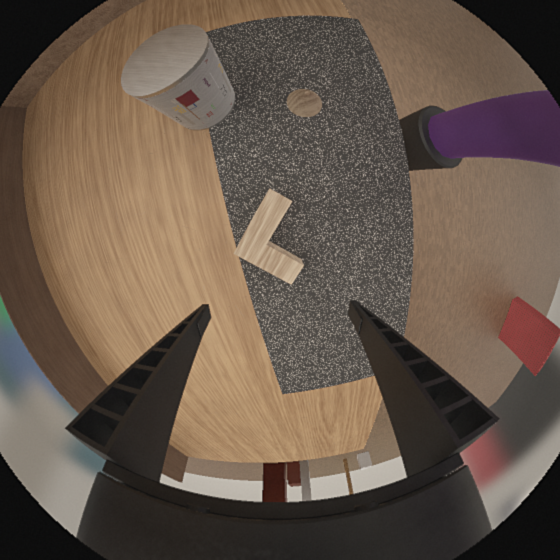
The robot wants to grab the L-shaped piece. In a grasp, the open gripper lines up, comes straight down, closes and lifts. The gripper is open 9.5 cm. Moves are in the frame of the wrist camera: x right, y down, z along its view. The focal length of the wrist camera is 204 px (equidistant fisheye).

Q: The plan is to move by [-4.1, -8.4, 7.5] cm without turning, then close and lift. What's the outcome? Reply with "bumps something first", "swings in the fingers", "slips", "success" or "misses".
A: success

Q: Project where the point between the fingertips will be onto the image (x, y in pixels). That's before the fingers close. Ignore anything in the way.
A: [241, 220]

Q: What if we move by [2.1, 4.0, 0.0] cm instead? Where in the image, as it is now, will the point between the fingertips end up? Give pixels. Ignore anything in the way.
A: [308, 365]

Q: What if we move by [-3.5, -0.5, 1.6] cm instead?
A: [232, 299]

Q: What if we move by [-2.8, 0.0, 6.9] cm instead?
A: [251, 299]

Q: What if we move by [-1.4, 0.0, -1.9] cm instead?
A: [254, 315]
